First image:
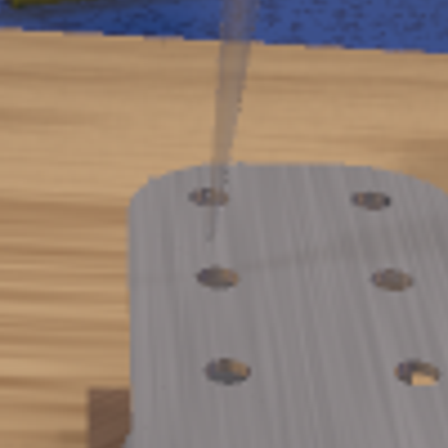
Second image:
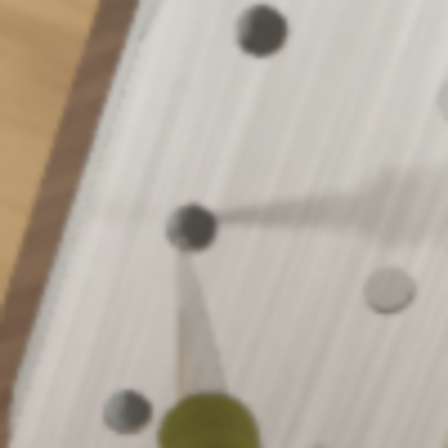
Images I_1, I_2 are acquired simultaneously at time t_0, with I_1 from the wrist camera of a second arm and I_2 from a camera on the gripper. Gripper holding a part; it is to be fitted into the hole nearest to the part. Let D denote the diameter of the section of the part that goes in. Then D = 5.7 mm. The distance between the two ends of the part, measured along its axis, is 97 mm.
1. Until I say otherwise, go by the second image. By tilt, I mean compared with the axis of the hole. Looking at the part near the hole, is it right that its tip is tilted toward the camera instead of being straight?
Yes
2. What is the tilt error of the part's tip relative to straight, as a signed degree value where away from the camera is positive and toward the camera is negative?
-4°
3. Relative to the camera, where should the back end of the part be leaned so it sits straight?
Toward the camera
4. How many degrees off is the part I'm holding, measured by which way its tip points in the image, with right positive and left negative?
-2°
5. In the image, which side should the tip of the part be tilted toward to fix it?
Right
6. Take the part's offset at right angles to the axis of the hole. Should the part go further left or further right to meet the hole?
right
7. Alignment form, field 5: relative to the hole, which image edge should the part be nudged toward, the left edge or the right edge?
Right edge
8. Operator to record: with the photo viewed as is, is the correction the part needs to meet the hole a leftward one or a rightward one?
Rightward
